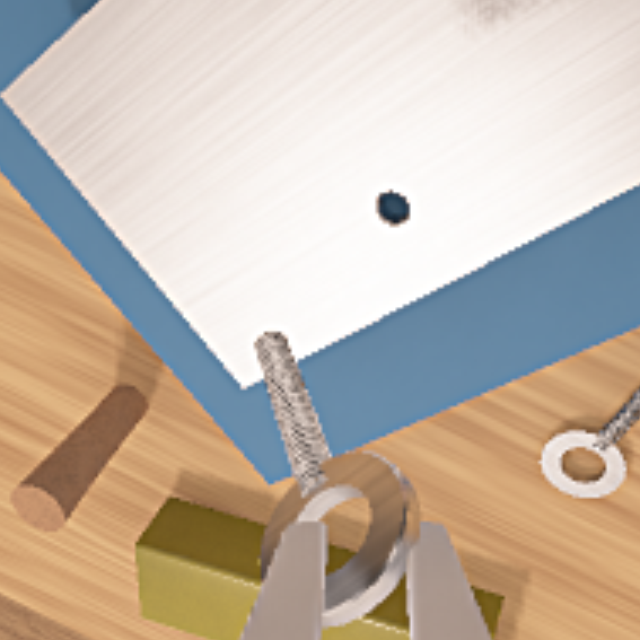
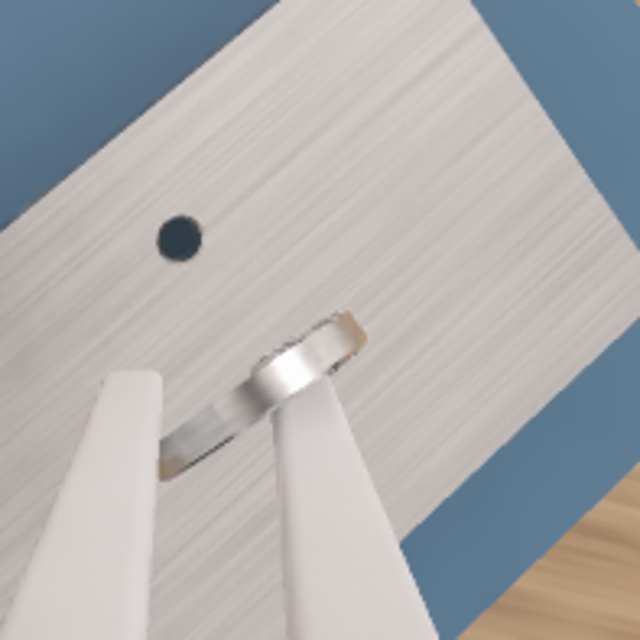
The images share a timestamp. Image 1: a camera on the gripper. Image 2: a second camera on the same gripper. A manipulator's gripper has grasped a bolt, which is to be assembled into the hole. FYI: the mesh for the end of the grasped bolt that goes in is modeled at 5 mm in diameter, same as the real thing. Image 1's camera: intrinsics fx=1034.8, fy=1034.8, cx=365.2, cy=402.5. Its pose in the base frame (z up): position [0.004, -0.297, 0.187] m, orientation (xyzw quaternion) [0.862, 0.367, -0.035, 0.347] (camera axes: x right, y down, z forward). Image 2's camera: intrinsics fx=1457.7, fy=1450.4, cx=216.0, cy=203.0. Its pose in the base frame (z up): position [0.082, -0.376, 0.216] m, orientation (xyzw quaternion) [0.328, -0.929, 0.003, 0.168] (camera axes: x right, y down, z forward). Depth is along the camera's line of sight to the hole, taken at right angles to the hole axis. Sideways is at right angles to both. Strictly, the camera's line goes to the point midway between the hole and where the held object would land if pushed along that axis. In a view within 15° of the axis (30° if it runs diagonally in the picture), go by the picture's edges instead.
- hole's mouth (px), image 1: (392, 208)
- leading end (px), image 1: (271, 343)
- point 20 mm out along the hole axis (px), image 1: (356, 261)
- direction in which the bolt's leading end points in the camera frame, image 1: [-0.27, -0.63, 0.73]
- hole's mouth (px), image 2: (181, 240)
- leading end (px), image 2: (342, 334)
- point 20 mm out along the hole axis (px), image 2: (228, 261)
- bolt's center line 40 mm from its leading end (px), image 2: (247, 403)
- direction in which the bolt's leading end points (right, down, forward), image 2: [0.27, -0.05, 0.96]
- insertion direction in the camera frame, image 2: [-0.31, -0.10, 0.94]
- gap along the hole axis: 51.1 mm
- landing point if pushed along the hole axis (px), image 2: (194, 264)
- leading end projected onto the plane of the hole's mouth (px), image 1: (382, 189)
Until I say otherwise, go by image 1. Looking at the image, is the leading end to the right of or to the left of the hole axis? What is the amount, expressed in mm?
left, 3.4 mm
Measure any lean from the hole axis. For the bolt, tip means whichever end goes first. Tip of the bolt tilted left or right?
Left
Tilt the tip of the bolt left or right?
Right
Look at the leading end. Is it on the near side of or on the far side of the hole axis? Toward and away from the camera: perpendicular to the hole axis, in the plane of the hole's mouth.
near side
